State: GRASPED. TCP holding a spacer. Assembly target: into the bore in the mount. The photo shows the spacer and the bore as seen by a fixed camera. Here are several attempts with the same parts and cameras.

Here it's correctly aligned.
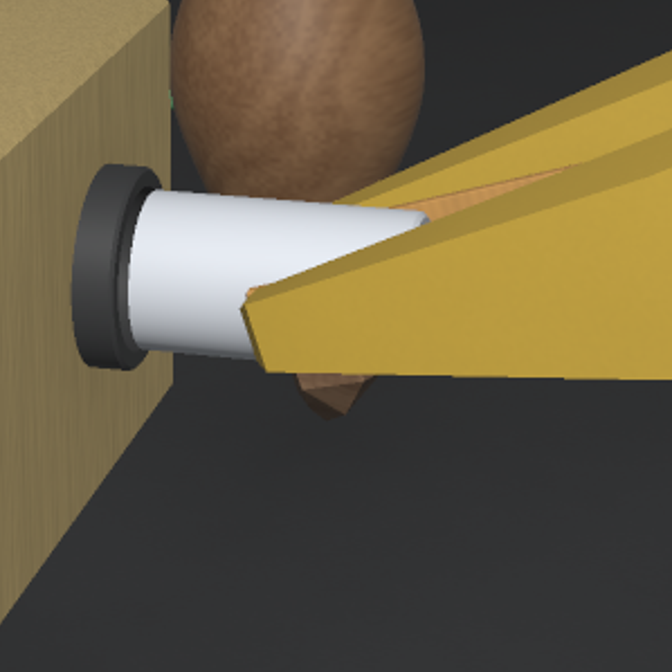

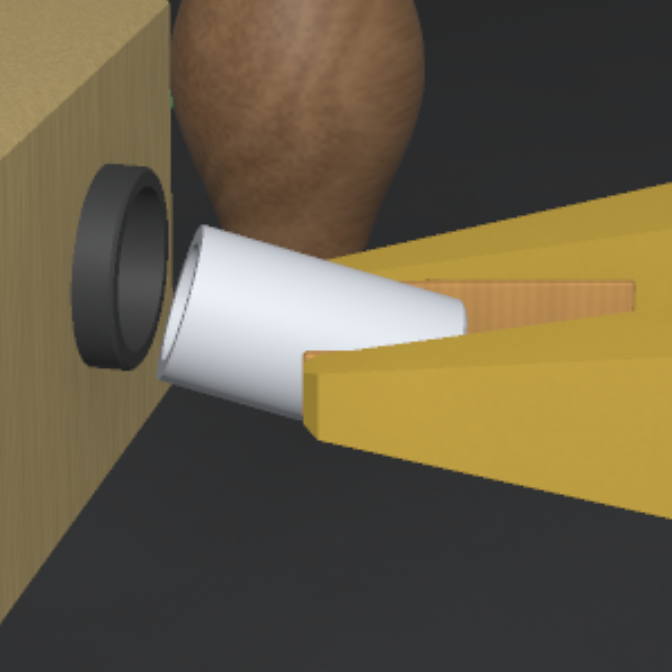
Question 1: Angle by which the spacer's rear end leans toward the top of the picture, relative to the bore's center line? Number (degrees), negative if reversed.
-11
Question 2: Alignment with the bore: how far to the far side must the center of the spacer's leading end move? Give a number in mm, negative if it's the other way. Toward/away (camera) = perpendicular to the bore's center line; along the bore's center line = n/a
1

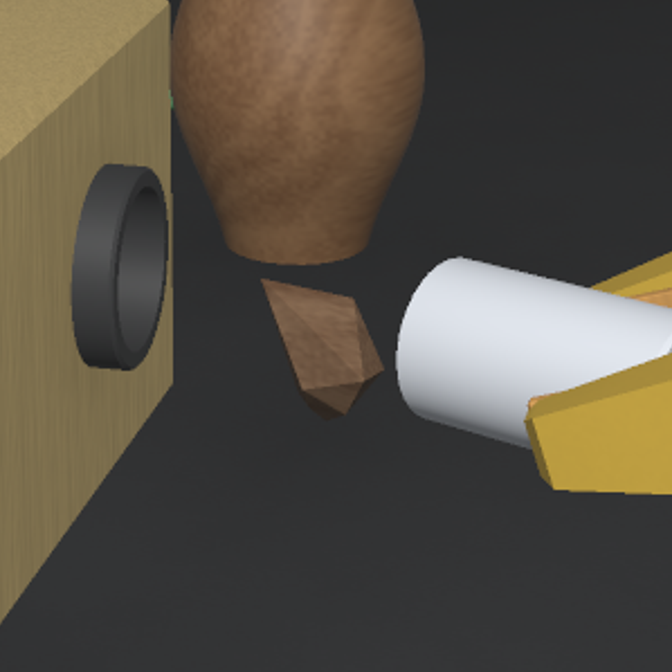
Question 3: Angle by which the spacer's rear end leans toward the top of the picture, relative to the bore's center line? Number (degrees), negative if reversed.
-8
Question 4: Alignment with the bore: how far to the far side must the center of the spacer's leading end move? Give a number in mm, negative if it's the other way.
1

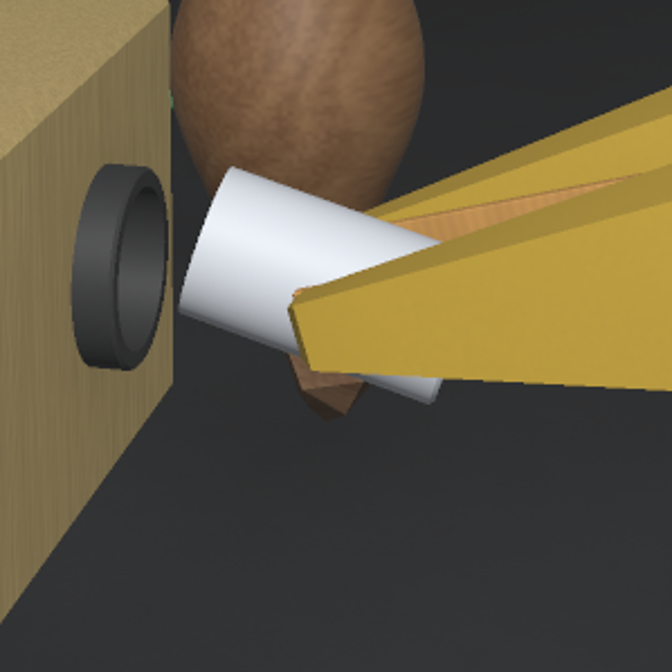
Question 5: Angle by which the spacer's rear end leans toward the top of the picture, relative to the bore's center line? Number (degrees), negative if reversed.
-15
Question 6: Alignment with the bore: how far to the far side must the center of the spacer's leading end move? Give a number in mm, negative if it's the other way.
-9

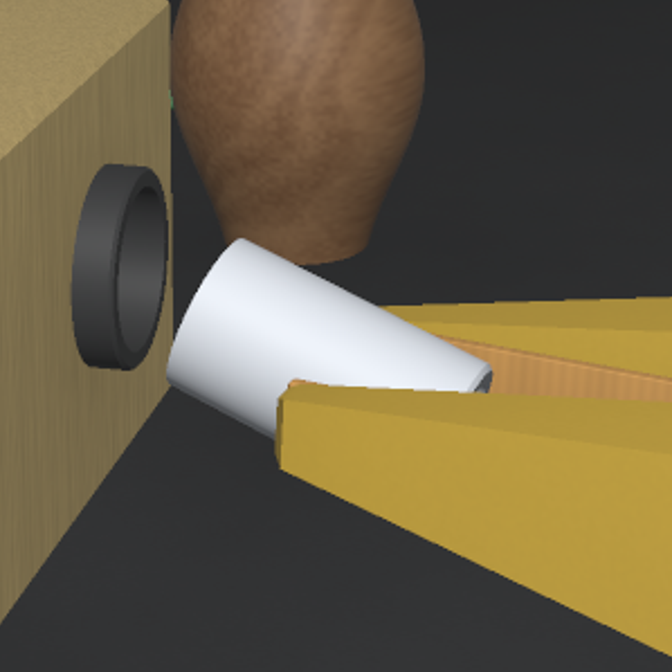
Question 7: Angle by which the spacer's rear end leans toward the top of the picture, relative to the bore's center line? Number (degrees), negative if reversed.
-22
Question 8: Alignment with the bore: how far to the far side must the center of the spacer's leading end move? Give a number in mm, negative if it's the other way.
4
